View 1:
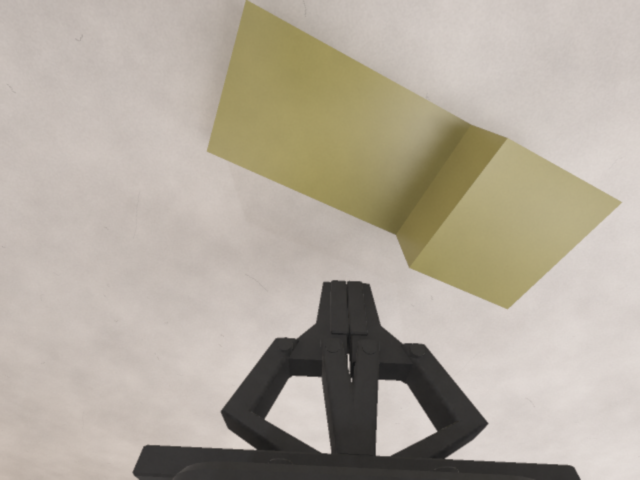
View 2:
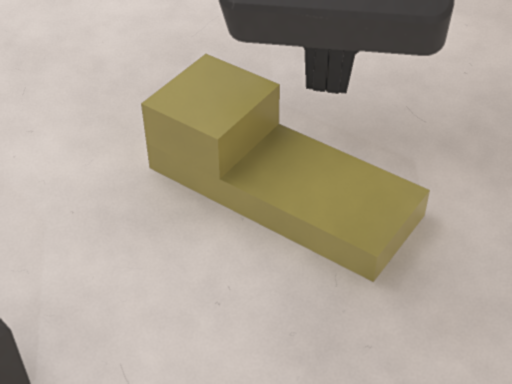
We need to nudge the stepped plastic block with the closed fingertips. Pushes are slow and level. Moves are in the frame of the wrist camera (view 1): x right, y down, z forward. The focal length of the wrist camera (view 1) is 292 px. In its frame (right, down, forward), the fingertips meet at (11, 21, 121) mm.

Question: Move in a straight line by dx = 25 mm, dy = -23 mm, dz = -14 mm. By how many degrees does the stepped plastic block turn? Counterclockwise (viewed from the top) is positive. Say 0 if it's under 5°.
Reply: 11

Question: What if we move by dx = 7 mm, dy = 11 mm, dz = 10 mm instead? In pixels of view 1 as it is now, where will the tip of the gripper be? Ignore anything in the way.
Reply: (360, 311)

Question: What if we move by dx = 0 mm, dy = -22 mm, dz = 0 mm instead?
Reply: (345, 237)

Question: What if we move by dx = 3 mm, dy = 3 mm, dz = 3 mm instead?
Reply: (353, 296)
